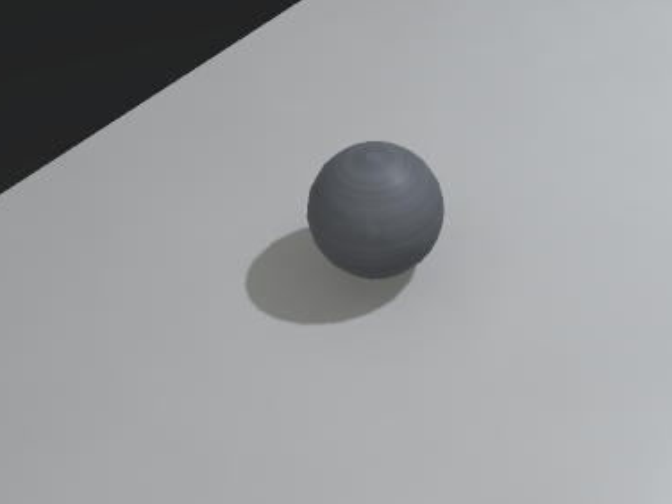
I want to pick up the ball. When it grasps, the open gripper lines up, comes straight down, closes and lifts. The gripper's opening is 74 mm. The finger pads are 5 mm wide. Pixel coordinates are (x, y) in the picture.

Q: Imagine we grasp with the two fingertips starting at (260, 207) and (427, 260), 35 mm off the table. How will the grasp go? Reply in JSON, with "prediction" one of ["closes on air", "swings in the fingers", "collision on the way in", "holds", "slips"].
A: {"prediction": "slips"}
